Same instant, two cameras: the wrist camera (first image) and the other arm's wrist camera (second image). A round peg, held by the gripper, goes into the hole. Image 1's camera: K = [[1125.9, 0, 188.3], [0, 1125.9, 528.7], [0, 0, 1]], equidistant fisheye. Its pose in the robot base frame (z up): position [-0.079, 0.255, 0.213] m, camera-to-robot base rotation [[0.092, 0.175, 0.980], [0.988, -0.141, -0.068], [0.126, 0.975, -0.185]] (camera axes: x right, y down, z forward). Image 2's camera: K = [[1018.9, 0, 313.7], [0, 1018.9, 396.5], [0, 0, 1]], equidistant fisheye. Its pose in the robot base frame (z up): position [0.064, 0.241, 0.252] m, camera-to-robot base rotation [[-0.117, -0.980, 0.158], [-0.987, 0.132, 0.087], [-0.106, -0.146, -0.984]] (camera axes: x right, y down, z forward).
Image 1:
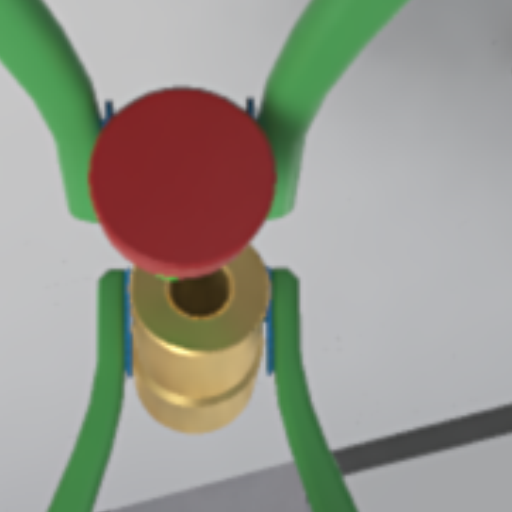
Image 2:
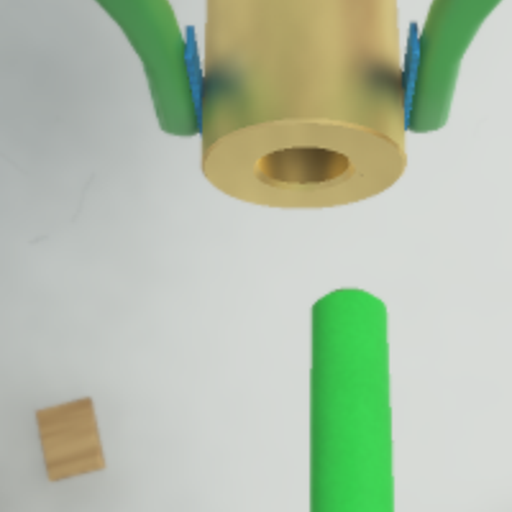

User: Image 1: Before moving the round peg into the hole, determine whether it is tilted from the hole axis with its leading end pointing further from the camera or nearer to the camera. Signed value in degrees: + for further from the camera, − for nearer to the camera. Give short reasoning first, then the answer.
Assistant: If it were straight, the round peg would be seen about 21° from end-on
It's seen about 6° from end-on
Its back end leans 21 - 6 = 15° nearer to the camera, so its leading end points further from the camera
=> 15
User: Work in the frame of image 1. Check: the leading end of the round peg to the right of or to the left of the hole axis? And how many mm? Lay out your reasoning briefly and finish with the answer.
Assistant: Leading end at (171, 253), hole at (199, 286)
Gap along the axis ≈ 17.7 mm
Pushed straight in, it lands at (171, 287)
Its miss has a component of 28.0 px to the left
Scale that way ≈ 5.48 px/mm
Offset = 28.0 / 5.48 = 5.1 mm
=> Left, 5.1 mm
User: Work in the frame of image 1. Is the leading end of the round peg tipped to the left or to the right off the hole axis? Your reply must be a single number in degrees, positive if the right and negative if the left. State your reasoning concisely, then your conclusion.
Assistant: Leading end at (171, 253)
50 mm back along its center line: (177, 213)
If it were straight, that would be at (168, 115)
The difference has a component of 10.5 px to the right
At about 8.05 px/mm, that's 10.5 / 8.05 = 1.3 mm
Its back end leans asin(1.3 / 50) = 1° that way, so its leading end points to the left
=> -1
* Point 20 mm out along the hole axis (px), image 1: (201, 247)
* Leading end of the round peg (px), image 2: (348, 303)
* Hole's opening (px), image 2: (304, 169)
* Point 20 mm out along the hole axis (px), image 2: (306, 321)
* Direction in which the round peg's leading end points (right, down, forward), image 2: [0.00, -0.89, 0.47]
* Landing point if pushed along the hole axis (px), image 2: (344, 169)
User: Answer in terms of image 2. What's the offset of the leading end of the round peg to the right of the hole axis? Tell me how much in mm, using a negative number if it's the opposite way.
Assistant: 5.1
